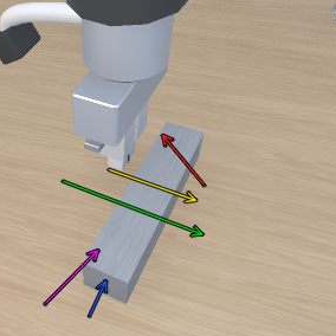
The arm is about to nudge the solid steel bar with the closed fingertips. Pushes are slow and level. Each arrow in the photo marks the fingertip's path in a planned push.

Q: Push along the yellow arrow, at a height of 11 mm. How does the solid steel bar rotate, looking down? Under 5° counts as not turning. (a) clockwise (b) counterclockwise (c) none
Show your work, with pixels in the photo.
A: The push goes from (108, 169) to (195, 200).
In the photo, it goes mostly right.
The center of mass is at (148, 202).
The push's line passes above the center of mass.
Pushing right, above the center of mass, turns it clockwise.
Answer: a
